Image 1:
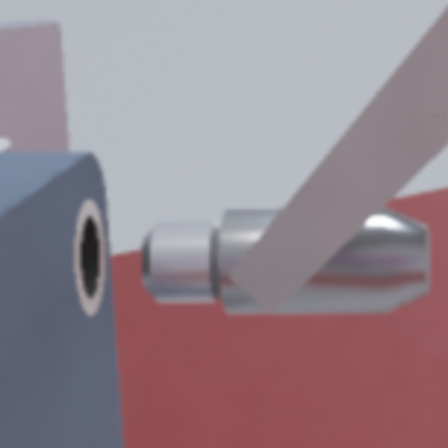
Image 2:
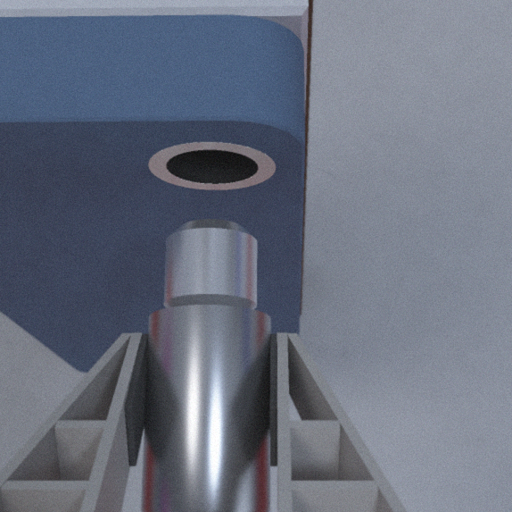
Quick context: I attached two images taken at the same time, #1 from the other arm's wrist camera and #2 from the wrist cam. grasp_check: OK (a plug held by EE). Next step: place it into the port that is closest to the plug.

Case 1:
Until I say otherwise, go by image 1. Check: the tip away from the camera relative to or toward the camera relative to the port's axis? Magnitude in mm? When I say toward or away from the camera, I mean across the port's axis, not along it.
0.3 mm away
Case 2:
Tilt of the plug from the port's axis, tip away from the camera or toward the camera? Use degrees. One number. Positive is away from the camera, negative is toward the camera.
0
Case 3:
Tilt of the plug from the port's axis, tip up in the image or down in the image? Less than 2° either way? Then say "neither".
neither
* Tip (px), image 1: (147, 262)
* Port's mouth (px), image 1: (90, 257)
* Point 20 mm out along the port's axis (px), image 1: (206, 256)
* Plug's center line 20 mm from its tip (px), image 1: (263, 261)
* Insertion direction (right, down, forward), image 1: [-1.00, 0.01, 0.05]
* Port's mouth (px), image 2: (212, 167)
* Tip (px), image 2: (212, 229)
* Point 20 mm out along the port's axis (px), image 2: (209, 292)
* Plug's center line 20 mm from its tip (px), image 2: (209, 359)
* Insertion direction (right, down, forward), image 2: [0.00, -0.95, 0.31]
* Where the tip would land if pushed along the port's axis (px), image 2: (213, 169)
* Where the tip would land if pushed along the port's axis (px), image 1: (90, 262)
